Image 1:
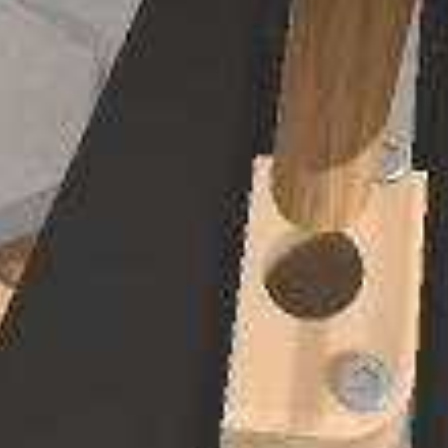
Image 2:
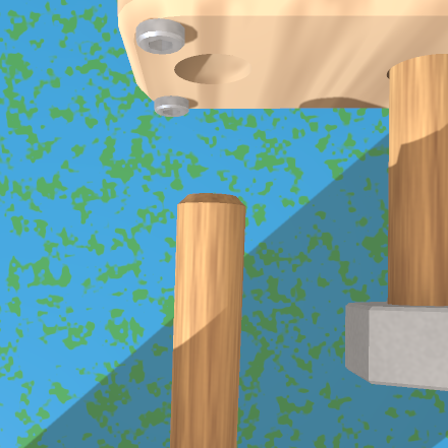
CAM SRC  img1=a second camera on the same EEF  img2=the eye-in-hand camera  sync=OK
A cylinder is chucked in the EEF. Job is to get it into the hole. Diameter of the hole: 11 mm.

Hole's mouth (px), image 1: (312, 271)
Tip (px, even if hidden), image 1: (320, 190)
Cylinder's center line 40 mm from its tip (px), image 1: (348, 19)
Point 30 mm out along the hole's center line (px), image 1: (318, 180)
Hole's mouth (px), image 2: (213, 70)
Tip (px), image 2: (212, 196)
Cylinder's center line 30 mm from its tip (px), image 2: (205, 394)
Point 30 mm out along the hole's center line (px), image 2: (213, 282)
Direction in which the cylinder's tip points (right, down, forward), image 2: [0.03, -1.00, -0.07]
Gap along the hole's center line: 17.2 mm
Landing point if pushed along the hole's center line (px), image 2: (211, 79)
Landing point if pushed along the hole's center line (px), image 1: (316, 241)
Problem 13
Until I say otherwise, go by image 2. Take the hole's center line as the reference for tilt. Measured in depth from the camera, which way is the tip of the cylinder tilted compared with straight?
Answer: Toward the camera
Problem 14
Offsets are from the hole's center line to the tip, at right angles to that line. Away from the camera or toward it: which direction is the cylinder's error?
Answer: Away from the camera.
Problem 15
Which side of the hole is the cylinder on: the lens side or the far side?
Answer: the far side
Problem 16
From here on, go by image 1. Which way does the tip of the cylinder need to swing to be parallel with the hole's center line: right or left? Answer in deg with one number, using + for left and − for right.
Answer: -2.1
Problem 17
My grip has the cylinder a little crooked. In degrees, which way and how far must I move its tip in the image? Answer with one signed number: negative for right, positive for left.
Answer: -2.1°
